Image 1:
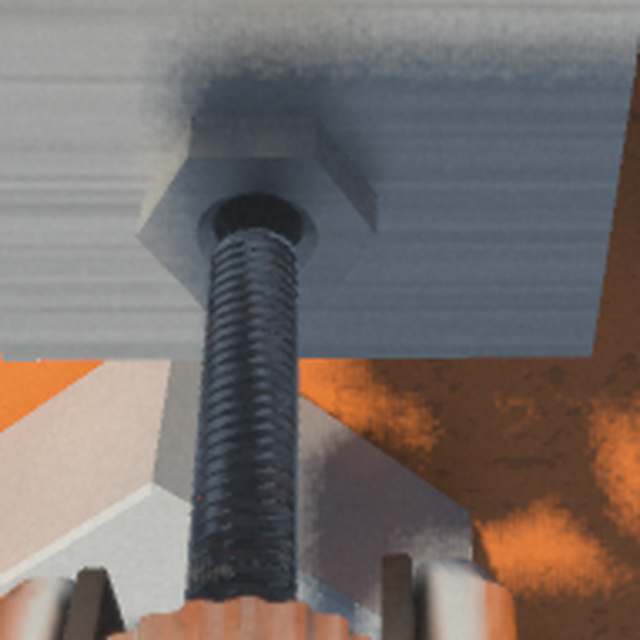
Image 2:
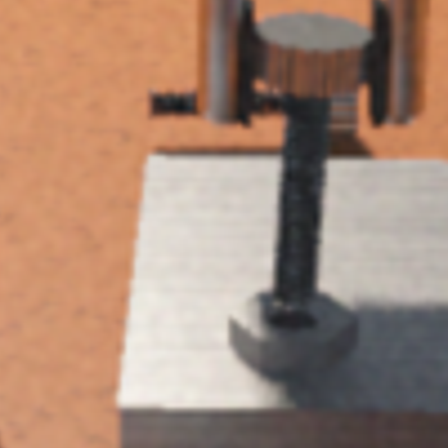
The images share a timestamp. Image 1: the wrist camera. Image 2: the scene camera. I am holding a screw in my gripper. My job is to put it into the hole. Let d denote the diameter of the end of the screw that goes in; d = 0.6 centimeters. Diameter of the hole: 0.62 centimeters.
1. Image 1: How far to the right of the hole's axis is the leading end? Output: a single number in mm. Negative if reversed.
0.0
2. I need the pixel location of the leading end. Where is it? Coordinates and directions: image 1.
(255, 258)
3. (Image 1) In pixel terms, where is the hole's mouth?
(257, 237)
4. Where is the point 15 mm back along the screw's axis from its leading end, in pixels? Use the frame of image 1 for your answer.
(248, 436)
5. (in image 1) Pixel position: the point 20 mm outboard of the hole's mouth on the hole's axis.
(231, 478)
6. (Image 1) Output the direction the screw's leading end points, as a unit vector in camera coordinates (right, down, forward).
[-0.09, -0.64, 0.76]
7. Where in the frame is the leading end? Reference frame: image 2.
(293, 299)
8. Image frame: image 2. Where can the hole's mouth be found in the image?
(293, 314)
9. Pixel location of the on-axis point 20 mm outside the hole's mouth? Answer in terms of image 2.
(296, 167)
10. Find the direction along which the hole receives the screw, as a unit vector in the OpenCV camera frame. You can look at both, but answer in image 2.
[-0.01, 0.95, 0.30]
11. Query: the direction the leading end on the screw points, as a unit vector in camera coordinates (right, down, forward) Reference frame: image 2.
[-0.06, 0.95, 0.30]
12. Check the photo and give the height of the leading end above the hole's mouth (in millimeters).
2.1 mm
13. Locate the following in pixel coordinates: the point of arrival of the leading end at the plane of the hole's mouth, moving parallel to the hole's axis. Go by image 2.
(293, 315)
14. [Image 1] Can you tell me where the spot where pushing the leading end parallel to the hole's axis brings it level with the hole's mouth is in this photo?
(257, 237)
